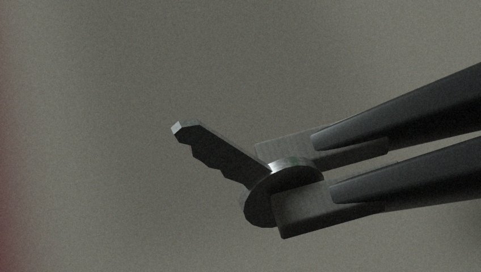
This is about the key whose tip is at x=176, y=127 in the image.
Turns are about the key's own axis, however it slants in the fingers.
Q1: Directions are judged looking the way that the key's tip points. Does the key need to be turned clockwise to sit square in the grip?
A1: No

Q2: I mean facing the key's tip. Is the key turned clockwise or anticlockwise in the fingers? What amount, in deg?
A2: Anticlockwise, 13.3 degrees

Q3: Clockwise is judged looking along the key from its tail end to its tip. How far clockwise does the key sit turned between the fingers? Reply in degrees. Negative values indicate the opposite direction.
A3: 13.3
